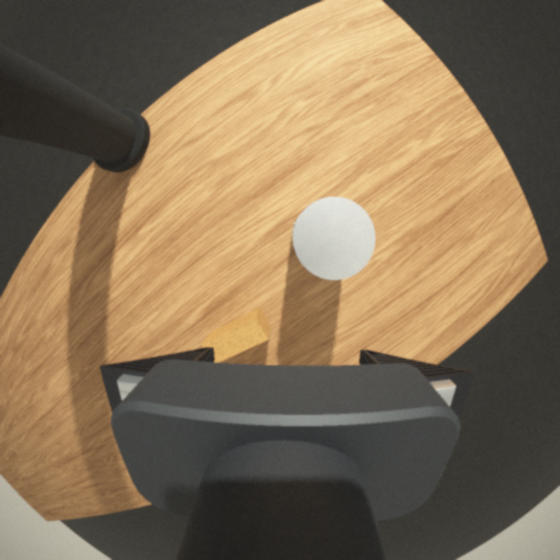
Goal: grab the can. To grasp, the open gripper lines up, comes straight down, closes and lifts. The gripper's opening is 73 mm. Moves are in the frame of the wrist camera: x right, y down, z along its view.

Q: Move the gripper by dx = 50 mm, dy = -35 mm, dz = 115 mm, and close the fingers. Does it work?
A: No
